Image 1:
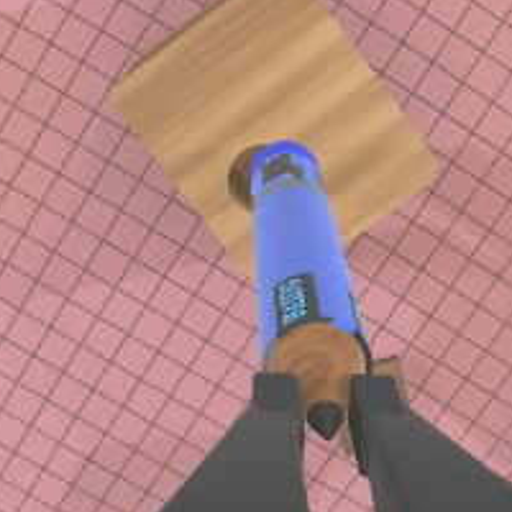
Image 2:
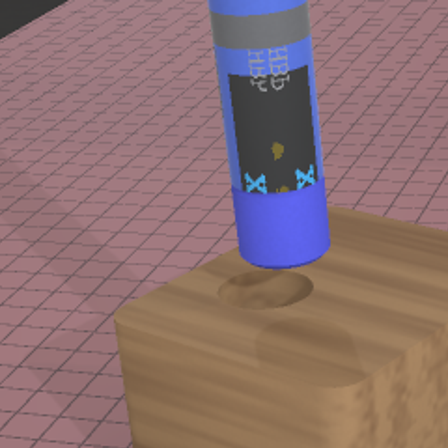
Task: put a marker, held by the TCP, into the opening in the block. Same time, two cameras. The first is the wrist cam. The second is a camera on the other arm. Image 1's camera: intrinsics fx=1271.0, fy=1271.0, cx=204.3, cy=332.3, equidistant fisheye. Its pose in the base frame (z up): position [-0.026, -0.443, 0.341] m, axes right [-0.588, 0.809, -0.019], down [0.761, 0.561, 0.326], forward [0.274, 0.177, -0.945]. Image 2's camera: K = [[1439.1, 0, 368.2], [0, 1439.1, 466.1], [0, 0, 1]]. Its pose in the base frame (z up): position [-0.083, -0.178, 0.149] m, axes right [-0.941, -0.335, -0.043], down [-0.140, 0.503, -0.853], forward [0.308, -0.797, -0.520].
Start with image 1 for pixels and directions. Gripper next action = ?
Shift the marker 5 mm left and 3 mm down in the image. Then push it straight in.
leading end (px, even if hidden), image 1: (284, 173)
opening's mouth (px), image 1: (264, 179)
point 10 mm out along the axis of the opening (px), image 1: (265, 188)
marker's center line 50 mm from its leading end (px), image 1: (294, 232)
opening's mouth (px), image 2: (265, 289)
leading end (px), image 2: (285, 252)
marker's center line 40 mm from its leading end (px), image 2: (260, 26)
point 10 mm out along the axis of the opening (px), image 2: (261, 238)
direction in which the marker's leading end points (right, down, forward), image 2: [0.07, 0.85, 0.52]
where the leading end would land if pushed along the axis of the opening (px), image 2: (288, 295)
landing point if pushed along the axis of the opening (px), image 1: (283, 166)
